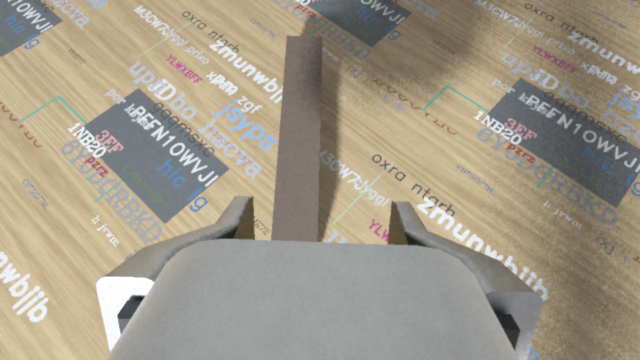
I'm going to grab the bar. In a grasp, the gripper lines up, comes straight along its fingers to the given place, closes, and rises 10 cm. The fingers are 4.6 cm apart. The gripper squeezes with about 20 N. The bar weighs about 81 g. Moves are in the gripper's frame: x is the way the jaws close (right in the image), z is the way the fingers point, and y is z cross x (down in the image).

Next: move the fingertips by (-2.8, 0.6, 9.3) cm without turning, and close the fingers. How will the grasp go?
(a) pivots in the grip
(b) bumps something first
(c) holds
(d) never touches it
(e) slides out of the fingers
b
